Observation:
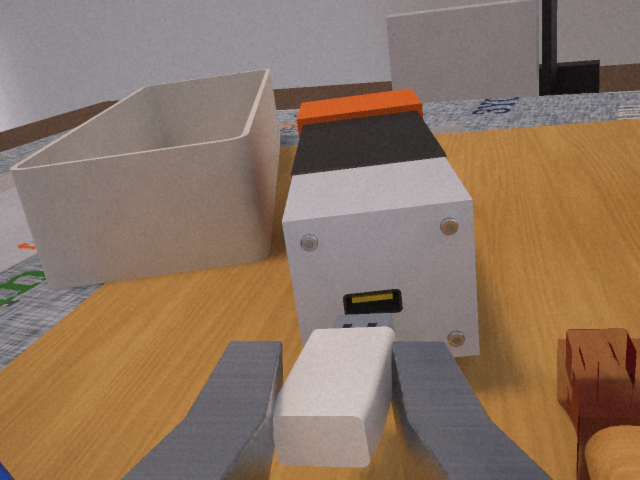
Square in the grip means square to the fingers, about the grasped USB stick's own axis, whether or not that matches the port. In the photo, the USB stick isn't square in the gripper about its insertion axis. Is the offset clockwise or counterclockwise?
Counterclockwise

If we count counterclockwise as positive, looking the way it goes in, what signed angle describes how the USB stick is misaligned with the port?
2°

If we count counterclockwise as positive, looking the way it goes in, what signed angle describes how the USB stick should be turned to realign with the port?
-2°

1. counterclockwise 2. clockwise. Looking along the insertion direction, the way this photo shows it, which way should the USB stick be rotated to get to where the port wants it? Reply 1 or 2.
2

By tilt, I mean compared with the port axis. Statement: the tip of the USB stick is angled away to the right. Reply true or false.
true

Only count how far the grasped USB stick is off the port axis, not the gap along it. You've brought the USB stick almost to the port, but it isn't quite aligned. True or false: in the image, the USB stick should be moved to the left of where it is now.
False

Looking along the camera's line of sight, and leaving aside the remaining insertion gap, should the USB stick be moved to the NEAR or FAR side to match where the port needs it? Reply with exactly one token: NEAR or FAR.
FAR

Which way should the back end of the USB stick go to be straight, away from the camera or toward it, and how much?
Away from the camera, 4 degrees.
